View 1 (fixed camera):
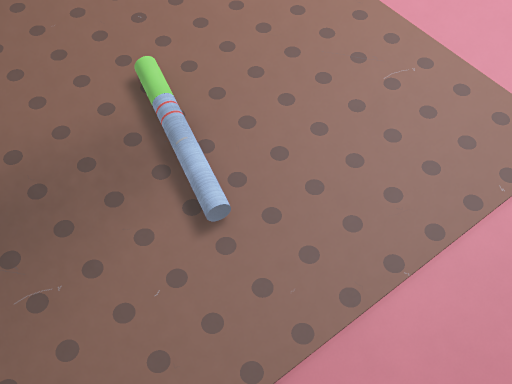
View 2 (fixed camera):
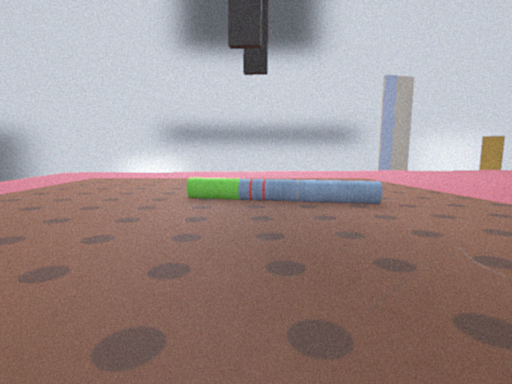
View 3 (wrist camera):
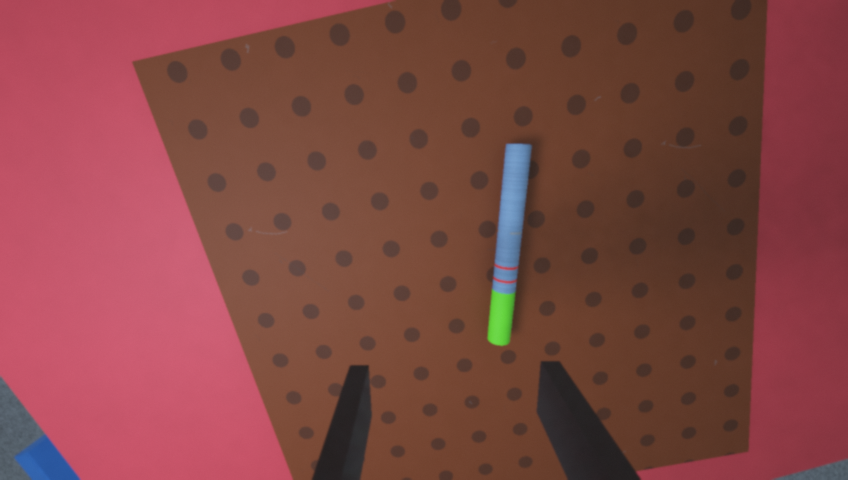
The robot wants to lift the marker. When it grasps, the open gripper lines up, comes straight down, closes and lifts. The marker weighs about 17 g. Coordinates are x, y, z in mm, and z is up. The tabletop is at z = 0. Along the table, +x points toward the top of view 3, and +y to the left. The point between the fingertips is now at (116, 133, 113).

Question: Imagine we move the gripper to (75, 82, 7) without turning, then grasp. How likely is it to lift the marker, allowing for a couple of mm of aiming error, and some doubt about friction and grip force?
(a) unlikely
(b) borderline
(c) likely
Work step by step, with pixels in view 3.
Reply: Open fingertips: (460, 338) and (551, 337)
Their height above the table: 7 mm
Way in: clear.
The fingers overlap it by 9 mm from their tips.
Width at the pads: 15 mm
Once gripped, the pads press on it head-on.
Weight: about 17 g
Center of mass: (507, 249), 65 mm horizontally from the middle of where it's gripped
The pads can hold that.
Answer: c
